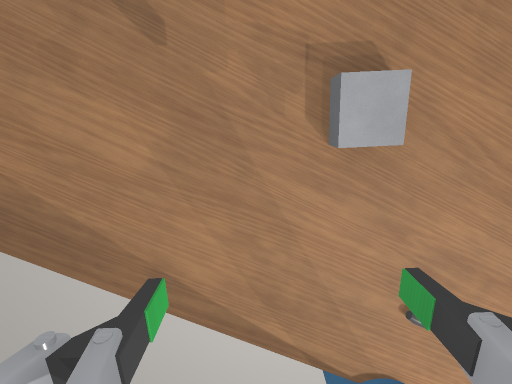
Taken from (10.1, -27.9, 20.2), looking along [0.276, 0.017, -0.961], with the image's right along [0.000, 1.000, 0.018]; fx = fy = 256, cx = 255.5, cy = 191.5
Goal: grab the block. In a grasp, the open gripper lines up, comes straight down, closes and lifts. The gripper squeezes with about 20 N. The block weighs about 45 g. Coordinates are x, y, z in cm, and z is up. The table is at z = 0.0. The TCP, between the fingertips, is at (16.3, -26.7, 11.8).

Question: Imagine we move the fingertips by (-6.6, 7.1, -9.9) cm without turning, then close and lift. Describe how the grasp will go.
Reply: It's held firmly, and lifts cleanly.
